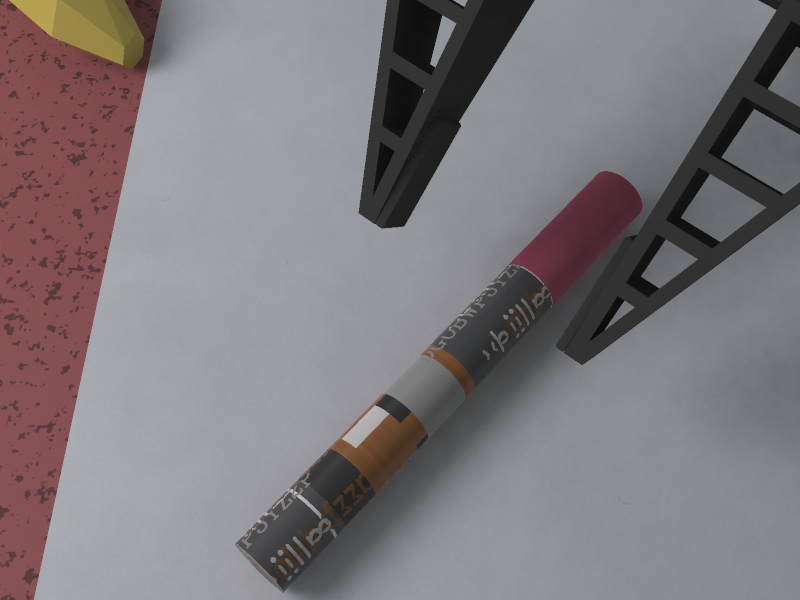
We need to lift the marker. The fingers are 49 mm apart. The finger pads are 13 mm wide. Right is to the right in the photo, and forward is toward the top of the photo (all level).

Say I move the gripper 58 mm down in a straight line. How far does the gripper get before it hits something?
About 31 mm
